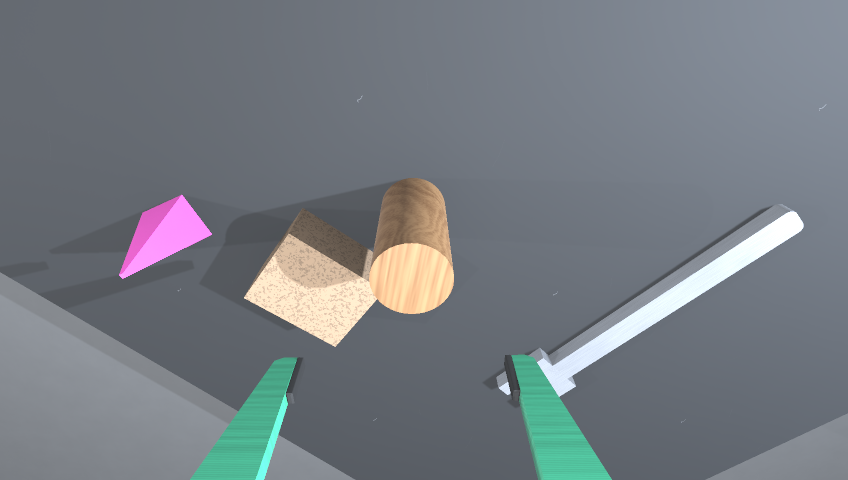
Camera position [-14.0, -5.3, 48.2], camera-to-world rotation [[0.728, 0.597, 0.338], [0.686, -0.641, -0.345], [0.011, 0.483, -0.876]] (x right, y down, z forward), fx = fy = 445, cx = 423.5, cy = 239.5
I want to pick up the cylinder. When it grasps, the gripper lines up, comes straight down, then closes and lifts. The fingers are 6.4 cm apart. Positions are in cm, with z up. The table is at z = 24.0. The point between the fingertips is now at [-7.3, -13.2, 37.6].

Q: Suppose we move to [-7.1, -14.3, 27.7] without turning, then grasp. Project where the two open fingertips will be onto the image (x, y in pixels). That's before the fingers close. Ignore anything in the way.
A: [336, 240] and [458, 238]

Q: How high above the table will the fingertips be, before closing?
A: 3.7 cm

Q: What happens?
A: It's held firmly, and lifts cleanly.
